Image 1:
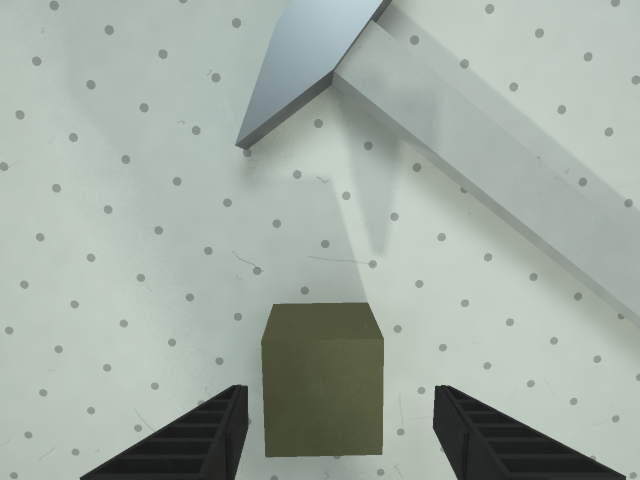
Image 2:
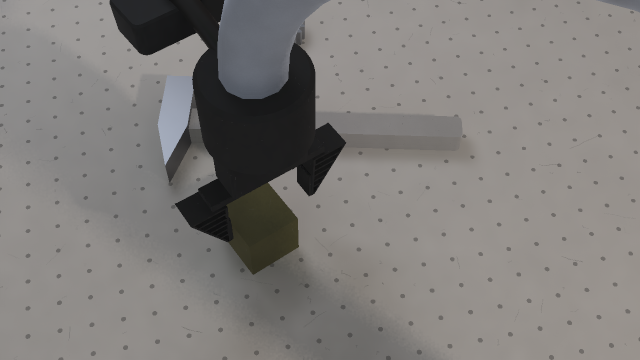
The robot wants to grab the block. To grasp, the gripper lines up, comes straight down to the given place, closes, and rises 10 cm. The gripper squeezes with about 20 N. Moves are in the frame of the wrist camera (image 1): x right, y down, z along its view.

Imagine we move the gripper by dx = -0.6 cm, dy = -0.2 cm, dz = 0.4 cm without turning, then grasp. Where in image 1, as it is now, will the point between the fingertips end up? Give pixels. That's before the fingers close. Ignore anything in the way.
(323, 396)

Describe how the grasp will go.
It's held firmly, and lifts cleanly.

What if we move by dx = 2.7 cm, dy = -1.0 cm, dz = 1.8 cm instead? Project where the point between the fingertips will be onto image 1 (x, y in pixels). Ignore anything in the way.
(408, 360)

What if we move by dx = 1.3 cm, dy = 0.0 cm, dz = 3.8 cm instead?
(366, 369)

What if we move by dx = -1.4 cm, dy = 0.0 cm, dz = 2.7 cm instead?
(303, 379)

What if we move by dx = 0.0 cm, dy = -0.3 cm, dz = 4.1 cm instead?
(336, 360)

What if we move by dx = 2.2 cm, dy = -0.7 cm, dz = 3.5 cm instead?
(387, 355)

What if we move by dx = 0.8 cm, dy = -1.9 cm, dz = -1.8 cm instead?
(370, 369)
